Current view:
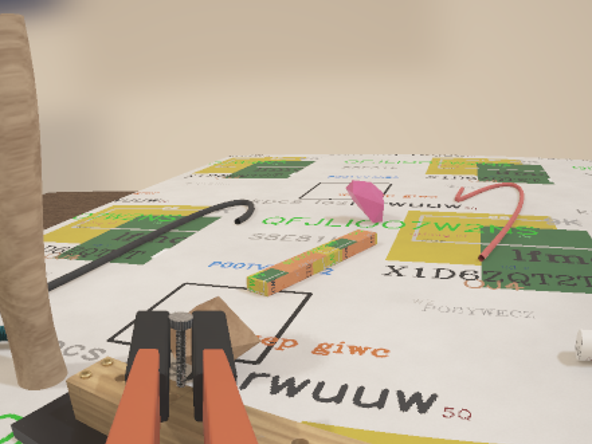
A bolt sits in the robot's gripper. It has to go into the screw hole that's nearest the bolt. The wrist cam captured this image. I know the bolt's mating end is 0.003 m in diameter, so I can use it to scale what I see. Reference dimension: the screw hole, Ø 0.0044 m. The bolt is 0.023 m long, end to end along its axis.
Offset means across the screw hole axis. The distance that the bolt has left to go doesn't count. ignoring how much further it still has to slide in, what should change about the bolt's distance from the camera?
make it closer

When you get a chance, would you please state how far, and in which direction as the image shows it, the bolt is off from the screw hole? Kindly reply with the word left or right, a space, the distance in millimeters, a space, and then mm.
right 3.6 mm

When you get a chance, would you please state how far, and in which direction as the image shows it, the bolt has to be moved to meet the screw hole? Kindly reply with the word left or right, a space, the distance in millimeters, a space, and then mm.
left 3.6 mm

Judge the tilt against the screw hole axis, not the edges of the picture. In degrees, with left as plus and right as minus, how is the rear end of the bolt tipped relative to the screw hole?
-7°

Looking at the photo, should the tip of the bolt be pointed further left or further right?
It should be pointed further right.

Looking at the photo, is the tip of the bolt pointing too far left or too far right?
It's pointing too far left.
